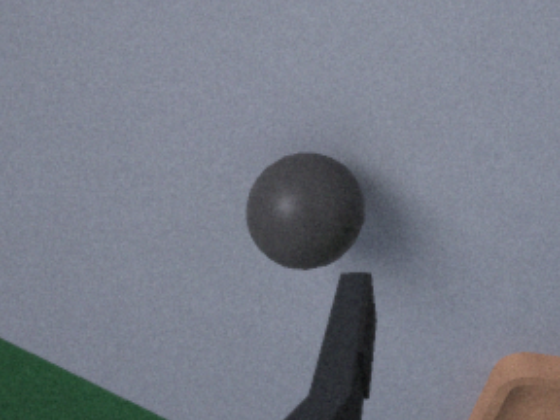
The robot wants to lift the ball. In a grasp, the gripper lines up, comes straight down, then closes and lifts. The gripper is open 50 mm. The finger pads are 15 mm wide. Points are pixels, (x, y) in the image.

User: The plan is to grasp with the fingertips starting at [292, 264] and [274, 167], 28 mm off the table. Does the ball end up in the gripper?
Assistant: Yes
